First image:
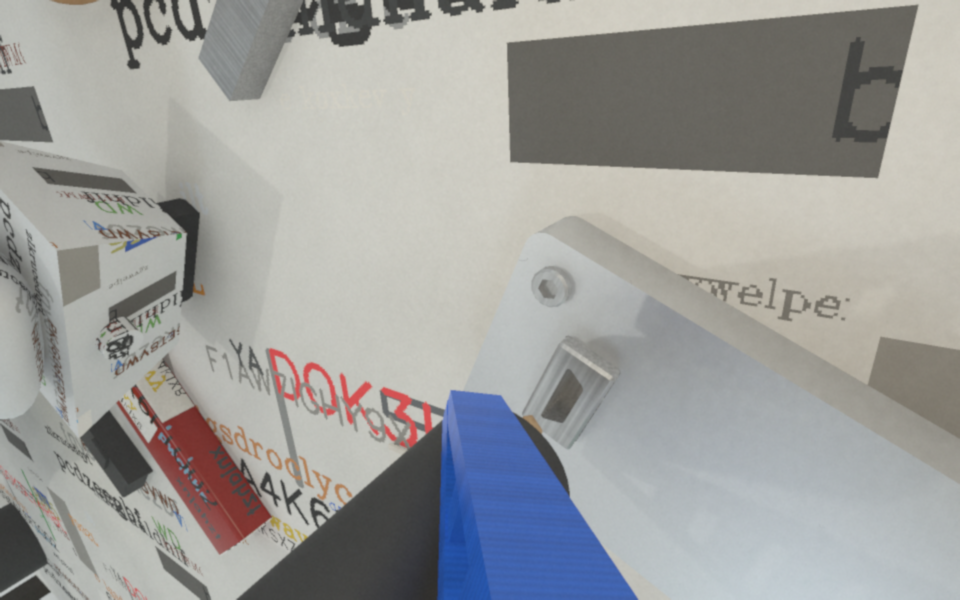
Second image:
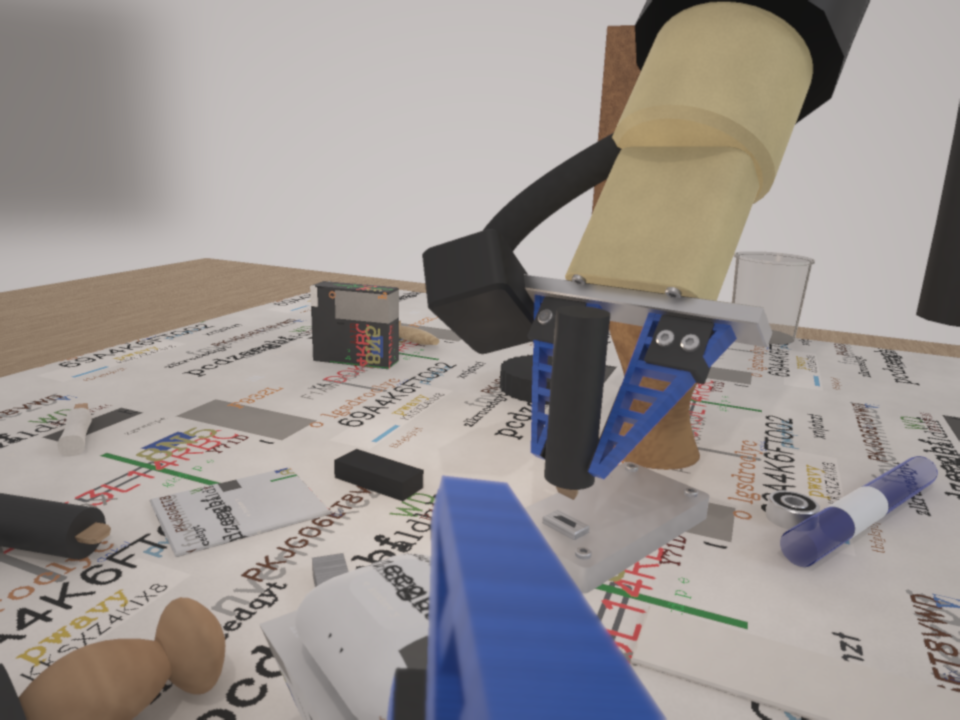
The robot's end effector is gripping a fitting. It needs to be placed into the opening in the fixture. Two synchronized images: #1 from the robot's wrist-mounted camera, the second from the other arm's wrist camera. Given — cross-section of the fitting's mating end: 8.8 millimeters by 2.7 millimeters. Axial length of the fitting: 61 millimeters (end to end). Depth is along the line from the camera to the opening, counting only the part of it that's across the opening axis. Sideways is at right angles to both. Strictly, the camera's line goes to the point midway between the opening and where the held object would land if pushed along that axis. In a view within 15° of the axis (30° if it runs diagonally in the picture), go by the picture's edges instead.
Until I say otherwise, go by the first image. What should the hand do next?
It's lined up and straight, so guide it straight in.
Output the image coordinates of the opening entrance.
(563, 399)
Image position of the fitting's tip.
(527, 438)
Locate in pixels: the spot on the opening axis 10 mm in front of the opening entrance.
(525, 443)
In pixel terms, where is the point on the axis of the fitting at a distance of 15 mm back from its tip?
(449, 528)
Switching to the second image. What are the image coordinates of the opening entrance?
(566, 520)
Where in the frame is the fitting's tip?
(567, 495)
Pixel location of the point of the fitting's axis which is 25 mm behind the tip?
(573, 423)
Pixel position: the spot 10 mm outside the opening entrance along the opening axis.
(568, 493)
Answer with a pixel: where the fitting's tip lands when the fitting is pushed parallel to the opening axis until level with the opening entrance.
(565, 520)
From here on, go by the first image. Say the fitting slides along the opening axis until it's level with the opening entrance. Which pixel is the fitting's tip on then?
(562, 398)
